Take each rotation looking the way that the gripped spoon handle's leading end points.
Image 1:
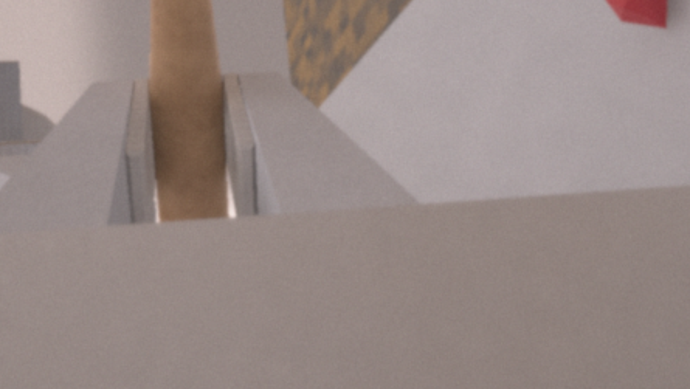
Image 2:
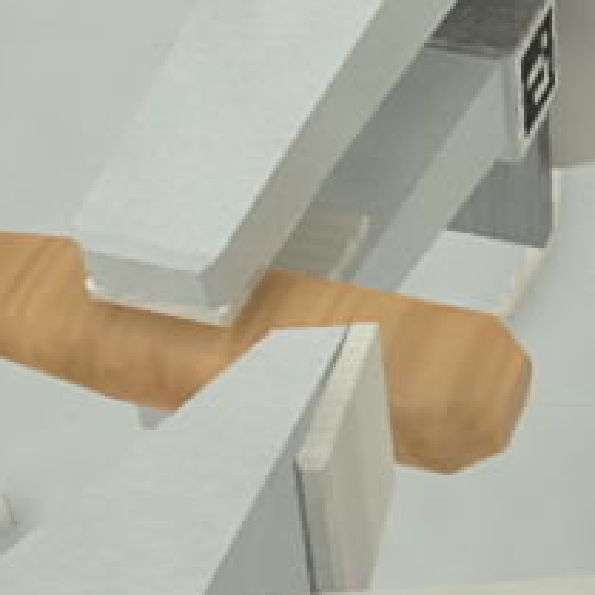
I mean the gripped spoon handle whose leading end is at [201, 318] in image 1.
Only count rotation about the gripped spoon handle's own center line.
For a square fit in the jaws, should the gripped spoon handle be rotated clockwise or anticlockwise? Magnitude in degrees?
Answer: Anticlockwise, 4.1 degrees
